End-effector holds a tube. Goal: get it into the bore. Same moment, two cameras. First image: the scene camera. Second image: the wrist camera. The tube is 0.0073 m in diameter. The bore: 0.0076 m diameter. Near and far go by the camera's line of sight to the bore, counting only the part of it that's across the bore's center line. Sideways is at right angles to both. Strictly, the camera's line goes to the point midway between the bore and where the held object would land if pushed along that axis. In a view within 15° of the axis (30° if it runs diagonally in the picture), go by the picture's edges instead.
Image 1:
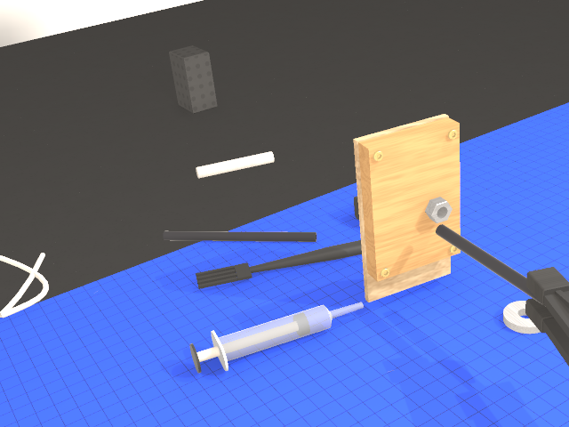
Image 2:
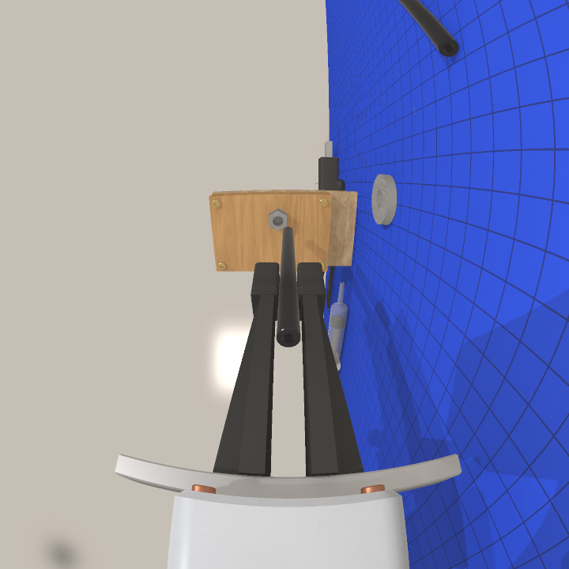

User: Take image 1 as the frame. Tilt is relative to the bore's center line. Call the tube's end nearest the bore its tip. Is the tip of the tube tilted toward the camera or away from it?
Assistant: toward
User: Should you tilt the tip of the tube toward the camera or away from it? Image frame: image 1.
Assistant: away
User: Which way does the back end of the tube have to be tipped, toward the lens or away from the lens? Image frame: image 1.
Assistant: Toward the lens
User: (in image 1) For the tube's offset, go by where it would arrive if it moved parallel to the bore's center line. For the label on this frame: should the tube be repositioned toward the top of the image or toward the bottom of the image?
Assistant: Top
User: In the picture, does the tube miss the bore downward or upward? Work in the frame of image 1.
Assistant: It misses downward in the picture.
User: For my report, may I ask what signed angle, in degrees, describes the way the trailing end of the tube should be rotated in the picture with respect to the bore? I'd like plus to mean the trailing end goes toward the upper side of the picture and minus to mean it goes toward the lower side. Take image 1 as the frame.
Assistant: -1.8°
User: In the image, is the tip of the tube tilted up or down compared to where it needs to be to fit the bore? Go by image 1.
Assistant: down
